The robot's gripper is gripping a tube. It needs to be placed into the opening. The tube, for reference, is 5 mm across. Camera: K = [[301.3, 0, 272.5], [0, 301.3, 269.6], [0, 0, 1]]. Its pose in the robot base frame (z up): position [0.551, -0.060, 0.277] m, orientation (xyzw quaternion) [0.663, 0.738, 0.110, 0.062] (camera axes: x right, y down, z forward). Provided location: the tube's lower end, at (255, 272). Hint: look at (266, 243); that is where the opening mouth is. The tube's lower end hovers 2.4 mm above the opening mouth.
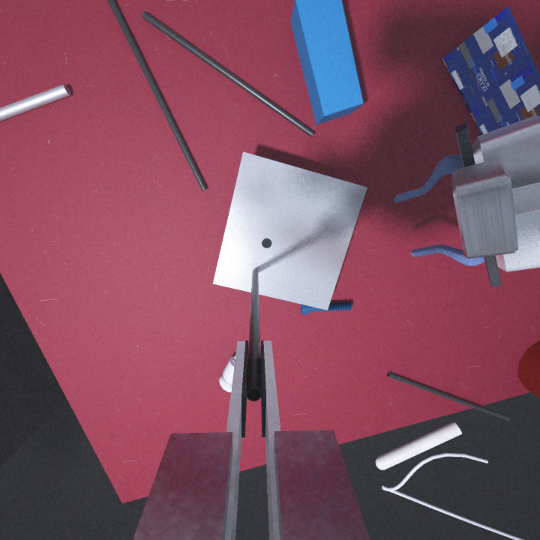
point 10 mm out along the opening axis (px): (267, 245)
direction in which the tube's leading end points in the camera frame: [-0.05, -0.24, 0.97]
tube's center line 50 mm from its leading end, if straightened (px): (255, 291)
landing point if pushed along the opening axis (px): (255, 271)
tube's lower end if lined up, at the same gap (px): (266, 243)

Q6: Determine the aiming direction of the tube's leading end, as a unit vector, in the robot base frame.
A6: [0.00, 0.00, -1.00]

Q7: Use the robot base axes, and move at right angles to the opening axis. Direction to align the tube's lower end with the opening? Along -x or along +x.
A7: -x

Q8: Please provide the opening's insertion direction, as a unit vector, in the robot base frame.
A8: [0.00, 0.00, -1.00]

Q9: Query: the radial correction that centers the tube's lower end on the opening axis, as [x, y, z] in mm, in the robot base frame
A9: [-24.5, 7.0, 0.0]

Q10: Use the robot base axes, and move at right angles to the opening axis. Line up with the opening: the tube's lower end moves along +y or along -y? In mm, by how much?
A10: +y, 7.0 mm

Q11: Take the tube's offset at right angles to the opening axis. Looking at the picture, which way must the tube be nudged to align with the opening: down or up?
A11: Up

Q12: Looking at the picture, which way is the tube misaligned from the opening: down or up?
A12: Down

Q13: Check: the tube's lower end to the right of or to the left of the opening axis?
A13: left
